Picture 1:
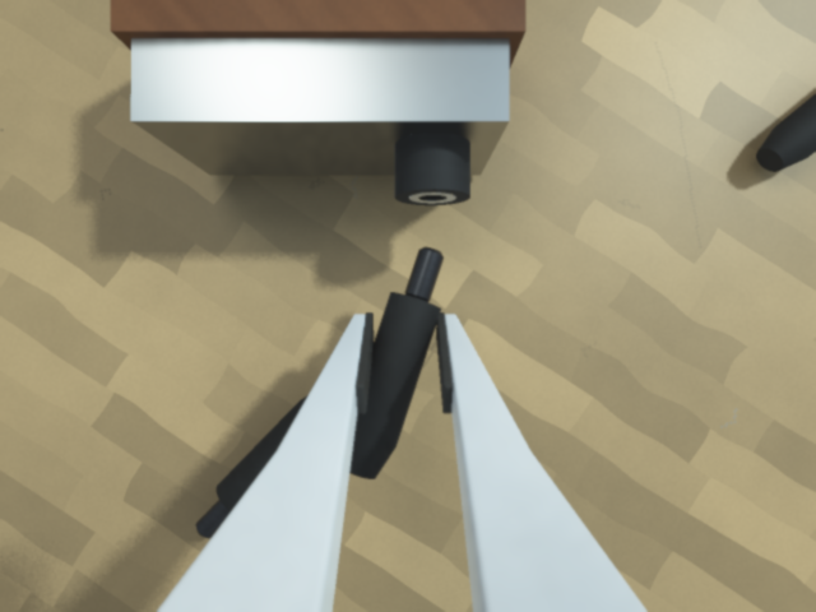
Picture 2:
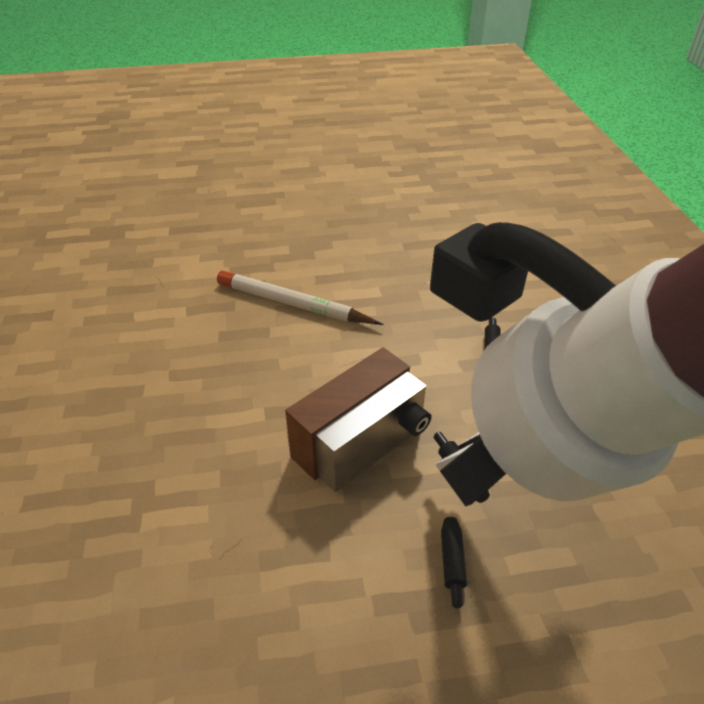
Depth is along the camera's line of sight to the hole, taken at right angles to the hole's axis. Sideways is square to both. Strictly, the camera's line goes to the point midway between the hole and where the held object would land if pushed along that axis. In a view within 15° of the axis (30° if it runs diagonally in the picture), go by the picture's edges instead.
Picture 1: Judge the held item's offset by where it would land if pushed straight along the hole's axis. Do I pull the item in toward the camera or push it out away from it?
Push it out away from the camera, 2 mm.
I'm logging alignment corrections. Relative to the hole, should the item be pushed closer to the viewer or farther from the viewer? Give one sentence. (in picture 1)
It should be pushed farther from the viewer.
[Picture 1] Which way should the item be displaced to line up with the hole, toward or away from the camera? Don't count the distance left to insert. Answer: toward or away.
away
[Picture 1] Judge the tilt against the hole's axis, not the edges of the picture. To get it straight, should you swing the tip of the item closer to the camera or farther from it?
closer
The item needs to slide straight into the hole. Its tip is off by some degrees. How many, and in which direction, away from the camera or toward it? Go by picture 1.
4.9 degrees, away from the camera.
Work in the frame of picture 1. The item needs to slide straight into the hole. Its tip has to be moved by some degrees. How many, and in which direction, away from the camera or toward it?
4.9 degrees, toward the camera.
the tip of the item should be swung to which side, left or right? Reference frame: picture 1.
left
